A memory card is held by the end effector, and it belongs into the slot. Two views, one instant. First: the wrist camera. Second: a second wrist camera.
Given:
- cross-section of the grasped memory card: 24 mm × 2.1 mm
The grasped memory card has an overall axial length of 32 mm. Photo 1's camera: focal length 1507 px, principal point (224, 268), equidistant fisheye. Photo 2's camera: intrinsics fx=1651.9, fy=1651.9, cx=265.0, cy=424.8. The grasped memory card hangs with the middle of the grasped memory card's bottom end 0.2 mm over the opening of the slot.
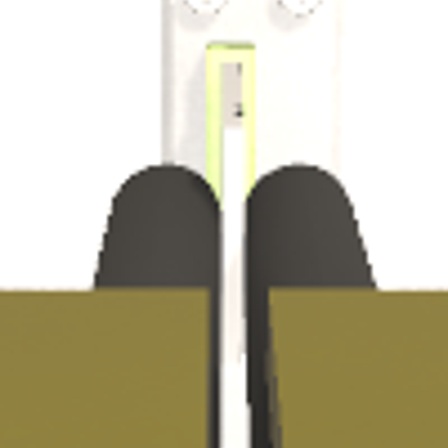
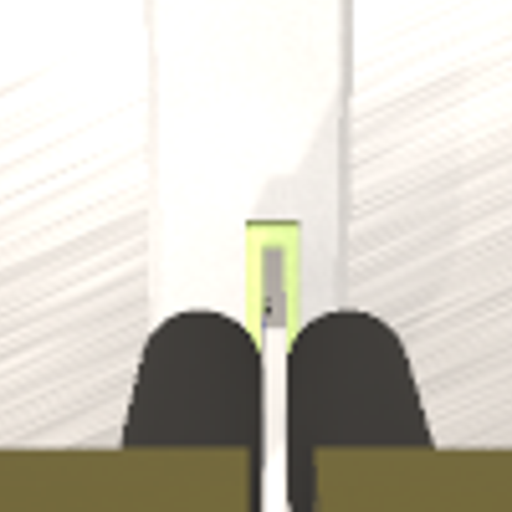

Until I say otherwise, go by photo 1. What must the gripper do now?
It's lined up and straight, so guide it straight in.

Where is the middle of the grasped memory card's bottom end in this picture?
(230, 164)

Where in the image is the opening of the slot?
(230, 166)

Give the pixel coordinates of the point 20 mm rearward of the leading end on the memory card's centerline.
(231, 214)

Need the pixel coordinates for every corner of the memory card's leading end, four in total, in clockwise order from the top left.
(221, 63), (240, 63), (238, 263), (220, 263)

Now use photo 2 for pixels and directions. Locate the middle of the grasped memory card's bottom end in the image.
(272, 357)

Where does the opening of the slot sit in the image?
(272, 355)

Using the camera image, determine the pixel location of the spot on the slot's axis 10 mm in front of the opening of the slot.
(272, 383)

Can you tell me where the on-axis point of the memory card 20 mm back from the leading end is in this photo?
(273, 417)

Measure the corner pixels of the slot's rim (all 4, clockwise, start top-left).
(260, 242), (285, 242), (283, 463), (259, 463)

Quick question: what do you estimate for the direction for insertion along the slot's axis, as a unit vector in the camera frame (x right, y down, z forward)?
[0.00, -0.32, 0.95]

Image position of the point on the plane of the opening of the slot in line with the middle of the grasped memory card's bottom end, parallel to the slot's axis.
(272, 357)

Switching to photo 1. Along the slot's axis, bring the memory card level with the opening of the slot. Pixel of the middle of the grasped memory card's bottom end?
(230, 164)
